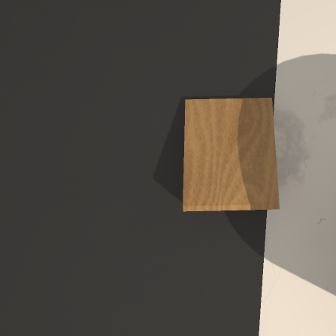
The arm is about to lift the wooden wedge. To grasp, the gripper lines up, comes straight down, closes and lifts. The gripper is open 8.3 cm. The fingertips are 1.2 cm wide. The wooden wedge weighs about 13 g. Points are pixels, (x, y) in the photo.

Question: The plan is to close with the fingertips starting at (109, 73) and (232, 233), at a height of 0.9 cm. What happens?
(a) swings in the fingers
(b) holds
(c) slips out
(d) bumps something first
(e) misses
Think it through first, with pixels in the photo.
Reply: Way in: clear.
The fingers overlap it by 1.3 cm from their tips.
They meet a corner or a slope.
That's too steep for friction to hold.
Answer: c
